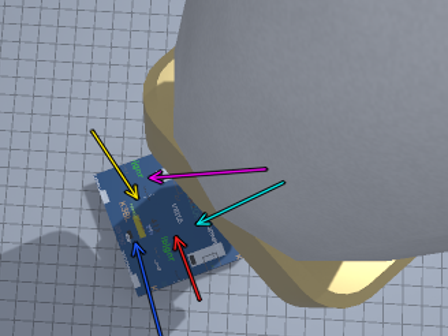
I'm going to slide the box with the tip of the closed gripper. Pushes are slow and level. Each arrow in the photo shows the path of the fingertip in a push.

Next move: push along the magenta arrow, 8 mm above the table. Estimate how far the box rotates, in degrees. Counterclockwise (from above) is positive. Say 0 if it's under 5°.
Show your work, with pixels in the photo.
The push goes from (265, 169) to (150, 178).
In the photo, it goes mostly left.
The center of mass is at (168, 217).
The push's line passes above the center of mass.
Pushing left, above the center of mass, turns it counterclockwise.
Answer: 40
